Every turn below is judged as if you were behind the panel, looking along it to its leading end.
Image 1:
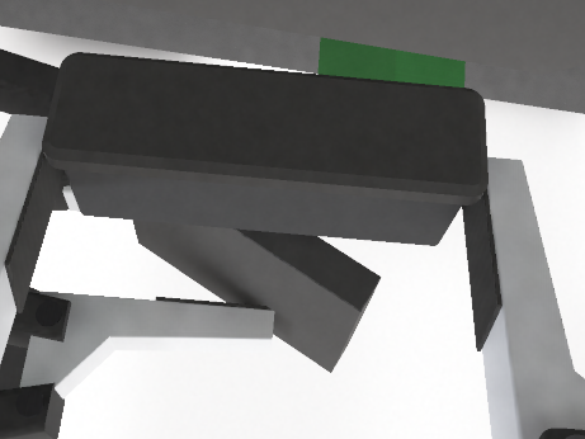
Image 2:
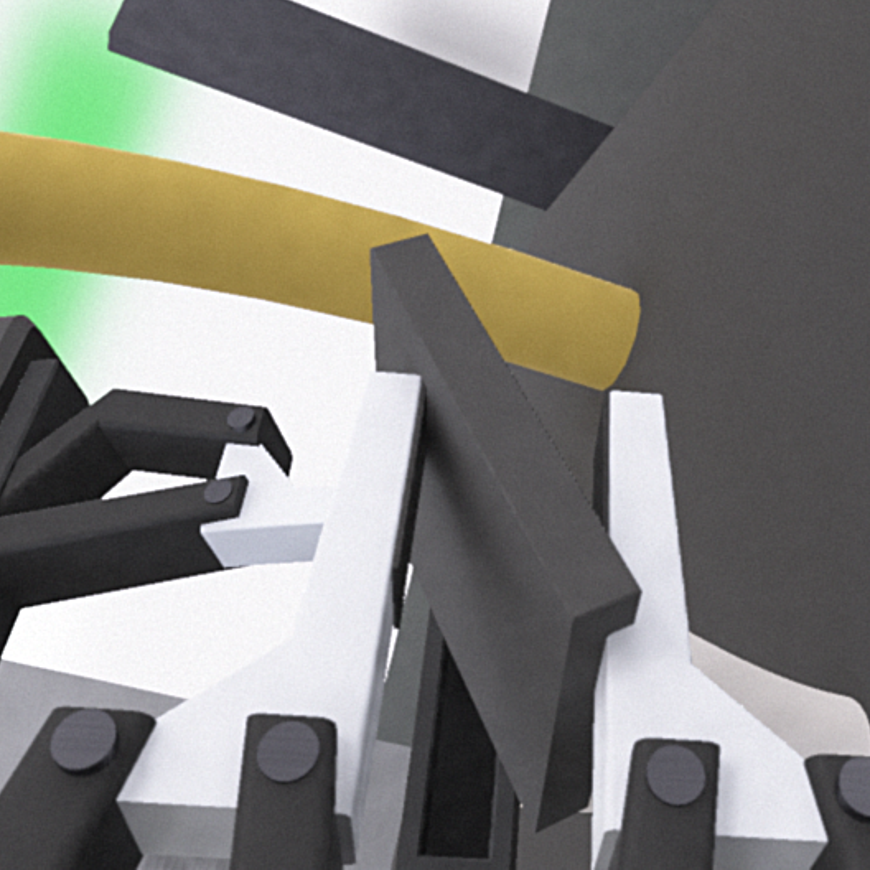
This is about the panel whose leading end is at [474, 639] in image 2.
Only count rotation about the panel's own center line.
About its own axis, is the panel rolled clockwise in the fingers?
no
